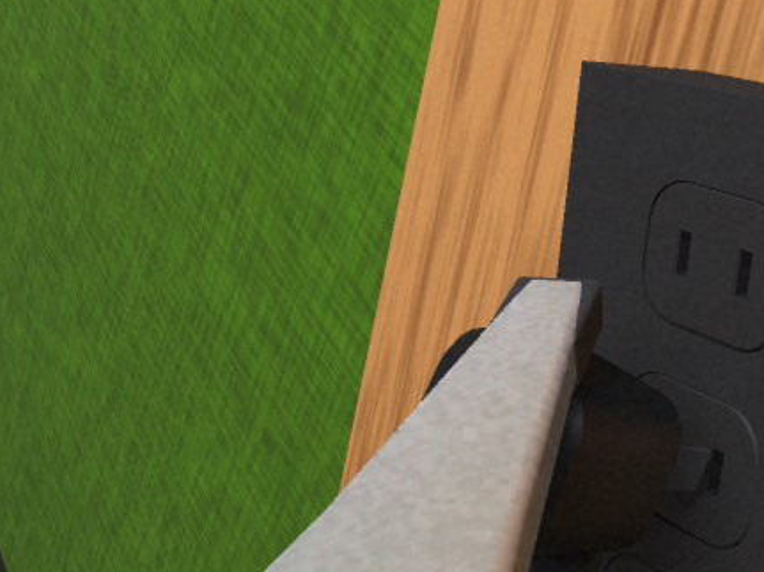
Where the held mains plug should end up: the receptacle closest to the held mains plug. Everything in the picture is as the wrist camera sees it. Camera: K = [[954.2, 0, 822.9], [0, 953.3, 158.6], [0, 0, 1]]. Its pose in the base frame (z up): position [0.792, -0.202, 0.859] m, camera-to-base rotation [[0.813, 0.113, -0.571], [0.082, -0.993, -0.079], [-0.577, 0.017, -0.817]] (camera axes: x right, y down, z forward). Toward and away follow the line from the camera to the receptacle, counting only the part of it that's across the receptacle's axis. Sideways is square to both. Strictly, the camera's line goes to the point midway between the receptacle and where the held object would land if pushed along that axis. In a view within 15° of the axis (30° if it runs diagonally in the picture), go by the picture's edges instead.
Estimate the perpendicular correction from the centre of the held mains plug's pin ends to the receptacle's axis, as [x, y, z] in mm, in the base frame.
[0.0, -1.9, 0.0]
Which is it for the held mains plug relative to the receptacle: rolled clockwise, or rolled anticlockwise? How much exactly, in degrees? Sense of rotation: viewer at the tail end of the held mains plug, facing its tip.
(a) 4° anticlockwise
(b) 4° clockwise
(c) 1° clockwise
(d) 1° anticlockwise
b
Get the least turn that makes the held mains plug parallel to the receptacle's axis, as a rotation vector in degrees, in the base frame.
[19, -1, 0]
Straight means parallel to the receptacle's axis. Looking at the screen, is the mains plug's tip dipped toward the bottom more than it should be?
Yes
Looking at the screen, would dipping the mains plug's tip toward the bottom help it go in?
No
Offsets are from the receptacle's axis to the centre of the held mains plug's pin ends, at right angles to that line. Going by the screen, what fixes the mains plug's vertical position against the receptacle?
Bring it lower
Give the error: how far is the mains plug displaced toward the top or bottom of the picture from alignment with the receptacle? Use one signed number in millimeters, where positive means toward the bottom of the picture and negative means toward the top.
-2 mm
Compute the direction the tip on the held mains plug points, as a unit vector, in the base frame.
[-0.01, -0.32, -0.95]
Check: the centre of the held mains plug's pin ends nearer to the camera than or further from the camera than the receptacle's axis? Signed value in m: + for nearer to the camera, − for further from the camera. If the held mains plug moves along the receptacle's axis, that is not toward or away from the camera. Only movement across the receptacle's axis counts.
0.001
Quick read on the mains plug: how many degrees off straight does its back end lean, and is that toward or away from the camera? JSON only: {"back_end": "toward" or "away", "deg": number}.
{"back_end": "toward", "deg": 11}
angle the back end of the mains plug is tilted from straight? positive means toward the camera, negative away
+11°
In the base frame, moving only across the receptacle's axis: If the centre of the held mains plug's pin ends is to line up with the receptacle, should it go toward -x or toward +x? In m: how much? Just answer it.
0.000 m
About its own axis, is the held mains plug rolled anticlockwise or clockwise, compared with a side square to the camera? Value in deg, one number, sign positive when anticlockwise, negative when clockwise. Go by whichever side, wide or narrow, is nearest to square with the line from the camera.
-21
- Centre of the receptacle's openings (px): [684, 458]
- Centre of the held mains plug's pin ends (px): [673, 451]
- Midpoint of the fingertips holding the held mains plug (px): [566, 415]
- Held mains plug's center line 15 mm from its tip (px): [607, 445]
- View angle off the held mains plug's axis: 39°
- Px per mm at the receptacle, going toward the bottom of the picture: 6.4
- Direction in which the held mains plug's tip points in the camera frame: [0.51, 0.30, 0.80]
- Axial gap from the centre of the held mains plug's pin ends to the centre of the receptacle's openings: 0.003 m
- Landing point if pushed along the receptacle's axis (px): [685, 447]
